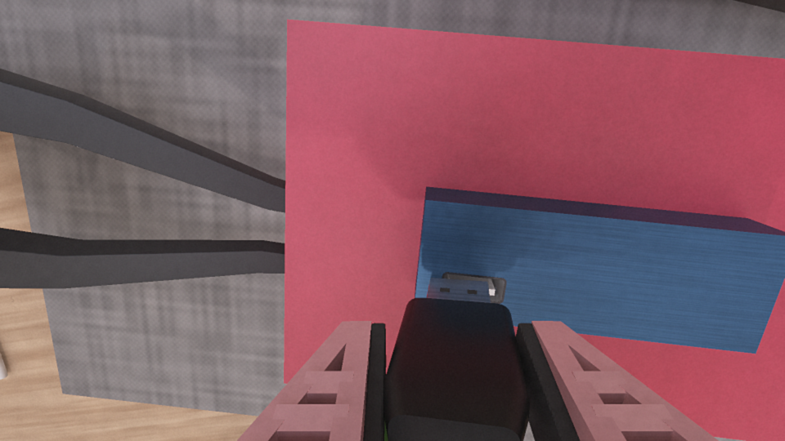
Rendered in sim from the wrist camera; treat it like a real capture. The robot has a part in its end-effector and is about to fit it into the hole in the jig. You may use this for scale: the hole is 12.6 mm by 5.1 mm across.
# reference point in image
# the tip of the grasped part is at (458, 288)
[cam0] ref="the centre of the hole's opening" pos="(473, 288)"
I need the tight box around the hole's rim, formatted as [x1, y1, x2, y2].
[441, 273, 504, 302]
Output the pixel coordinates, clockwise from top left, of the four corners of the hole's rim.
(444, 273), (504, 280), (501, 302), (441, 295)
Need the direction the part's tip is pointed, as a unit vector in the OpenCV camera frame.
[0.17, -0.26, 0.95]
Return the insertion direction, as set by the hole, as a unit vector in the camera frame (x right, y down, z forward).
[0.08, -0.27, 0.96]
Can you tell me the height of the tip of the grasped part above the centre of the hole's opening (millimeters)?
0.7 mm
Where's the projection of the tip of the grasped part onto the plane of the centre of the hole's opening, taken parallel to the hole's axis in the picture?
(458, 287)
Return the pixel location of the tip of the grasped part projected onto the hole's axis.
(473, 289)
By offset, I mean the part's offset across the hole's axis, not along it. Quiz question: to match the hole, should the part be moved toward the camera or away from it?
Away from it
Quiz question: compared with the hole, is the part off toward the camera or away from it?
Toward it
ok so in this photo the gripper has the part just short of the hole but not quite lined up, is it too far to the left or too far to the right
too far to the left
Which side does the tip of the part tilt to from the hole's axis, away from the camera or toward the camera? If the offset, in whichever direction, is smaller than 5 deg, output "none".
none
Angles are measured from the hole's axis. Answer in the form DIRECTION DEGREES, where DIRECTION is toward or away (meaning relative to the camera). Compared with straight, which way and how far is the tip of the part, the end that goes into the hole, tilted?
away 2
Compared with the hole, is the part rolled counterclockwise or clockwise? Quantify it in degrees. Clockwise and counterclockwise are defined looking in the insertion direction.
counterclockwise, 5 deg
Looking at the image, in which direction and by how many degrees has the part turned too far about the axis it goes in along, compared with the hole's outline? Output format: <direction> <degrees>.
counterclockwise 5
